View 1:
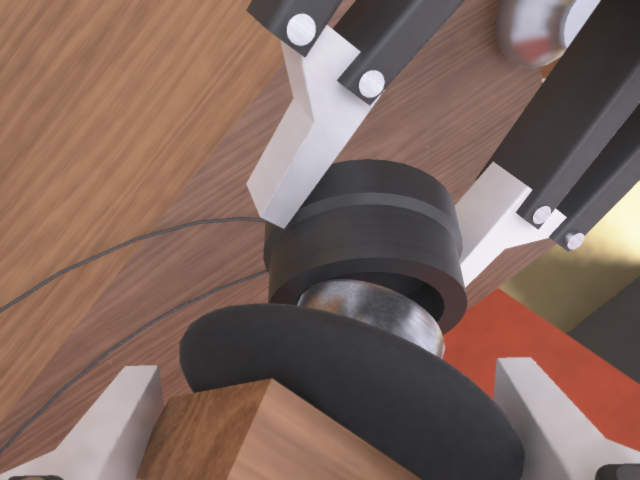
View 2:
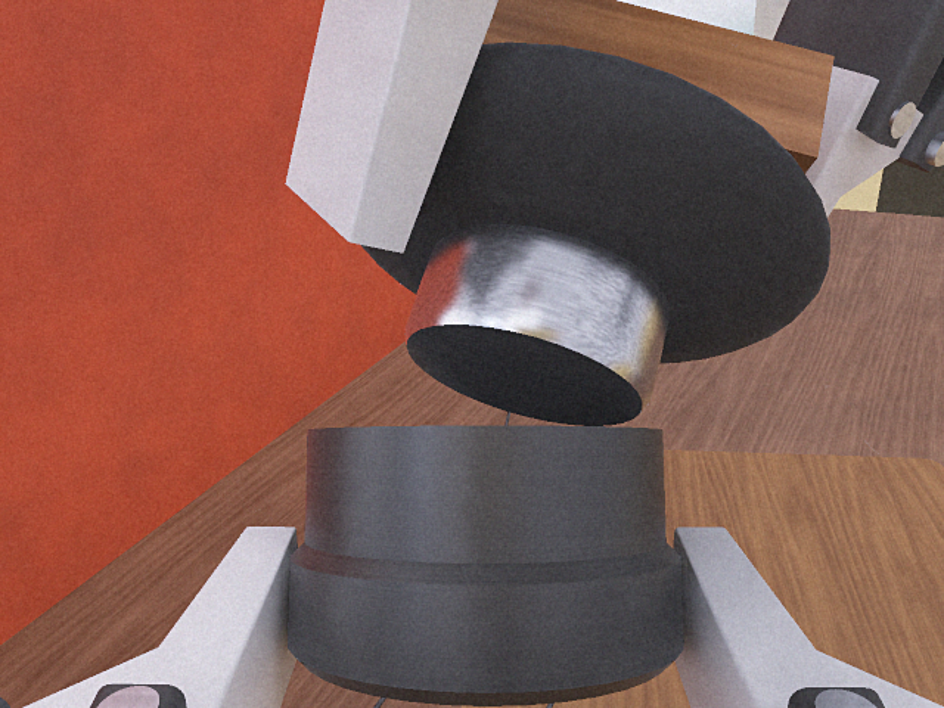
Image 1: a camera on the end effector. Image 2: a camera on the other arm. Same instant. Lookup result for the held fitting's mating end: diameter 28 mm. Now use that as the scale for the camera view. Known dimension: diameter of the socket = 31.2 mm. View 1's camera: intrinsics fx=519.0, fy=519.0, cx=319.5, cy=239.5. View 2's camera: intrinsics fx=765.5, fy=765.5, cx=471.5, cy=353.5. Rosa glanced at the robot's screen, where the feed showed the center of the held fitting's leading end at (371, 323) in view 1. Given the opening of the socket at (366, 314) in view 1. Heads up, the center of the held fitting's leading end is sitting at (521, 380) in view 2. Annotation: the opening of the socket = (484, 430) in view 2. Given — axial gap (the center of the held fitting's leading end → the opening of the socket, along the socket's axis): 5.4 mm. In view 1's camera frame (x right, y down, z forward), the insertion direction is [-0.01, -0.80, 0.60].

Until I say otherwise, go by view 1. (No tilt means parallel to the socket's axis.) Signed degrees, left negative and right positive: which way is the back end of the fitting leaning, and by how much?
-21°
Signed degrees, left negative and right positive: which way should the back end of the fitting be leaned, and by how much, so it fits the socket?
+21°
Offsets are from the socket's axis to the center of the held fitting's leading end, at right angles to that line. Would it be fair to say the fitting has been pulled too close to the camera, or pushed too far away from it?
pulled
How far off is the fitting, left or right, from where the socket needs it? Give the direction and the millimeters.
0.7 mm right
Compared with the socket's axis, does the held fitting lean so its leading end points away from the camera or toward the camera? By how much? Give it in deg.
3° away
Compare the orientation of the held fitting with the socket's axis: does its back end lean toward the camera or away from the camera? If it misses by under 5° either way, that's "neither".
neither
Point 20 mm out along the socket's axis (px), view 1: (374, 412)
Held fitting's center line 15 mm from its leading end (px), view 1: (345, 396)
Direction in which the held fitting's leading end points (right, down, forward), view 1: [0.35, -0.74, 0.57]
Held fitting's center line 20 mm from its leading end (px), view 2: (565, 227)
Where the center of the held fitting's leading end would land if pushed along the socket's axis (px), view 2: (522, 429)
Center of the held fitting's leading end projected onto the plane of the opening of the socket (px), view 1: (368, 298)
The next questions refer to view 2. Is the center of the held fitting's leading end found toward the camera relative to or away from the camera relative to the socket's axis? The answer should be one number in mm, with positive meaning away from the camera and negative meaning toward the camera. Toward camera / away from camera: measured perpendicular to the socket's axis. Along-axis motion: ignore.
-4.7
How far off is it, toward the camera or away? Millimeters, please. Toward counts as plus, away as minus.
+4.7 mm
